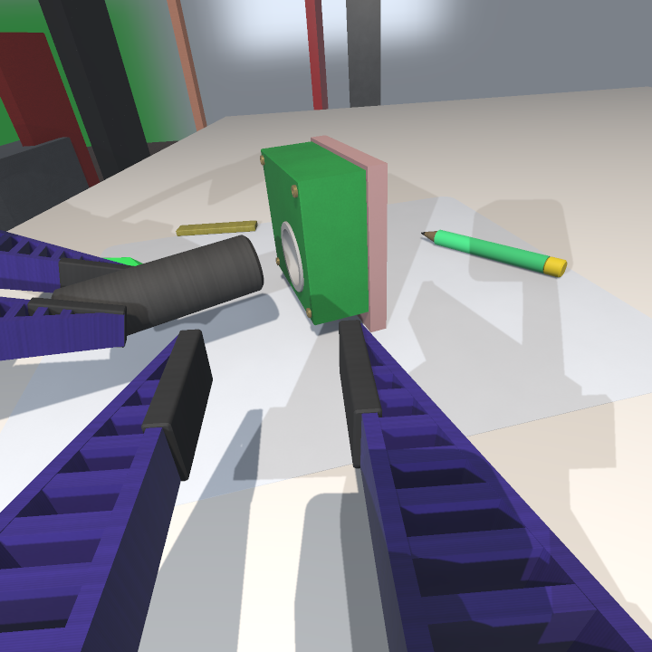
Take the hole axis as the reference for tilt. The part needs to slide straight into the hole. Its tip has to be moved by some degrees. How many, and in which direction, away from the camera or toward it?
6 degrees, toward the camera.
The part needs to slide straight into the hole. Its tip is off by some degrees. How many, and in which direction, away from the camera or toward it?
6 degrees, away from the camera.
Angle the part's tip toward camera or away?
toward
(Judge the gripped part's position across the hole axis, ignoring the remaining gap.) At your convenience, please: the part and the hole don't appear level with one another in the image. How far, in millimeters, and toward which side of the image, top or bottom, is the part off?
Toward the top, 2 mm
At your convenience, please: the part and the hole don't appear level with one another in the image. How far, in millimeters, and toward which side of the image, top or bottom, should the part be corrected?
Toward the bottom, 2 mm
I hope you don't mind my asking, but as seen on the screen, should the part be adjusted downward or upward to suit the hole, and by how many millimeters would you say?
Downward, 2 mm
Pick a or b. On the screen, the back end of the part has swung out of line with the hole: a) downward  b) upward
a
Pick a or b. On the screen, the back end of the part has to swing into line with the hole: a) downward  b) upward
b
